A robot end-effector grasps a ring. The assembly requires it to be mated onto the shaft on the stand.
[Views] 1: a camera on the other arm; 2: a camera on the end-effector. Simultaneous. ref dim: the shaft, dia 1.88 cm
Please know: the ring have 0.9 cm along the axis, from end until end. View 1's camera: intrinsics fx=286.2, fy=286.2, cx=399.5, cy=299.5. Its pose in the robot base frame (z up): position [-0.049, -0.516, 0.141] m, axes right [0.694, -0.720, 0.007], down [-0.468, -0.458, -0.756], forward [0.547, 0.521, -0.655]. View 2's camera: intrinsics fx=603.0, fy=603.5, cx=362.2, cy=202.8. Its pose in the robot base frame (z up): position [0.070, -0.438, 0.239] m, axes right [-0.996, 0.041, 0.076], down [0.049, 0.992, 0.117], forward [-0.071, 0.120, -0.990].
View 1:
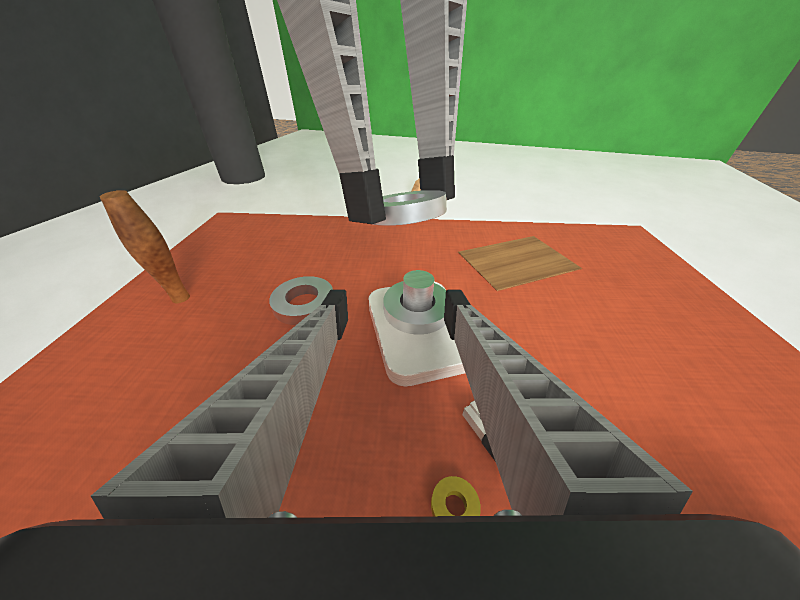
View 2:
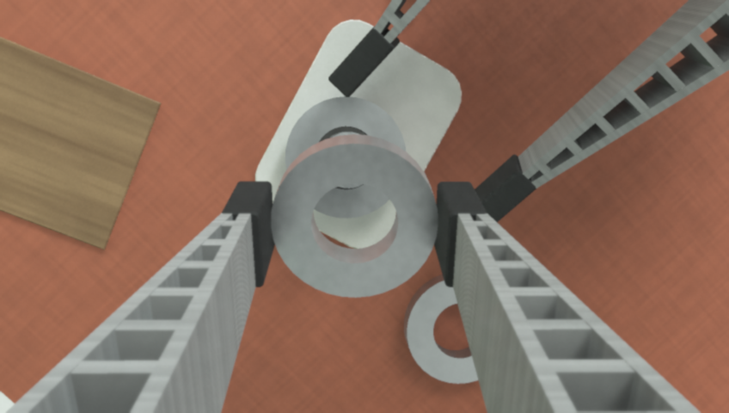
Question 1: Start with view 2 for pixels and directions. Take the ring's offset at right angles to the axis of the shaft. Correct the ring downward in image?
No
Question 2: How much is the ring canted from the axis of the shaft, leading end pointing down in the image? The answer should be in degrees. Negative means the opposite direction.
-15
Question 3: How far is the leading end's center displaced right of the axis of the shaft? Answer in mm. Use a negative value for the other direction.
0
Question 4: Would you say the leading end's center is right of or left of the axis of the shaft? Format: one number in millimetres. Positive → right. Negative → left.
0
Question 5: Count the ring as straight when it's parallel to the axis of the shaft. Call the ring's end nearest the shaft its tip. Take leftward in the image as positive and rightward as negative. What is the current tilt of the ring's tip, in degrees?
-4°
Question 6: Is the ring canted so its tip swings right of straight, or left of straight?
Right
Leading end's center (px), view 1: (406, 215)
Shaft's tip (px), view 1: (418, 279)
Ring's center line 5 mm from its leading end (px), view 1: (405, 205)
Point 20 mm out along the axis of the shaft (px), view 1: (420, 250)
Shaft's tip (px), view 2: (348, 160)
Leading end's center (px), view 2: (354, 211)
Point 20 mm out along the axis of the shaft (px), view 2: (352, 163)
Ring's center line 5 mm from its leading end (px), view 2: (354, 218)
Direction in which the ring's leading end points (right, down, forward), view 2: [-0.01, -0.37, 0.93]
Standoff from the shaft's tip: 37 mm
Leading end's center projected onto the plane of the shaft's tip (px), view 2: (347, 197)
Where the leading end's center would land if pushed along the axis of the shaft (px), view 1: (404, 270)
